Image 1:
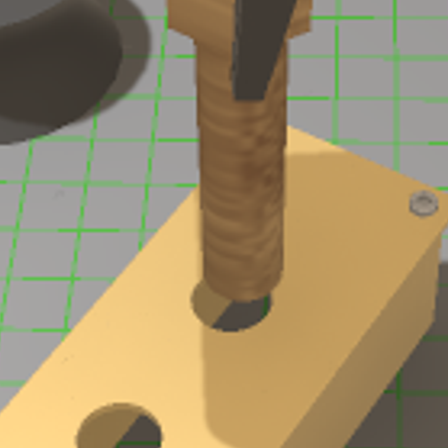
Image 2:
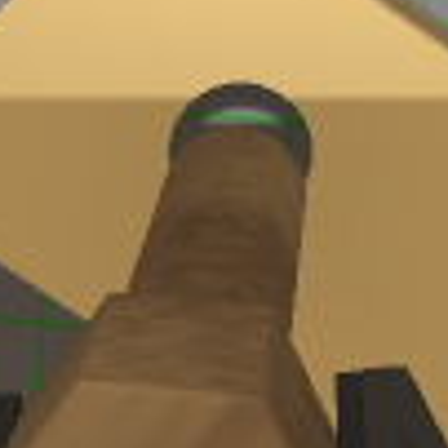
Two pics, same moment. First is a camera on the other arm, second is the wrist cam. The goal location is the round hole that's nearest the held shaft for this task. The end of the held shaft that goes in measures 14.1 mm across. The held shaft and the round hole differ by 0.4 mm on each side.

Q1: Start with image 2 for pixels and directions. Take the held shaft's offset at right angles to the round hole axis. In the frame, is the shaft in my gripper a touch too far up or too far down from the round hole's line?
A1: down

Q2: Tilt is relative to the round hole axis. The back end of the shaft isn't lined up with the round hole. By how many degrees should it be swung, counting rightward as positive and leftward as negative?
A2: +2°

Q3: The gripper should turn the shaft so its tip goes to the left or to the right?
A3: So the tip goes to the left.

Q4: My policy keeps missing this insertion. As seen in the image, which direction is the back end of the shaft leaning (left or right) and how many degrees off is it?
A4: Left, 2 degrees
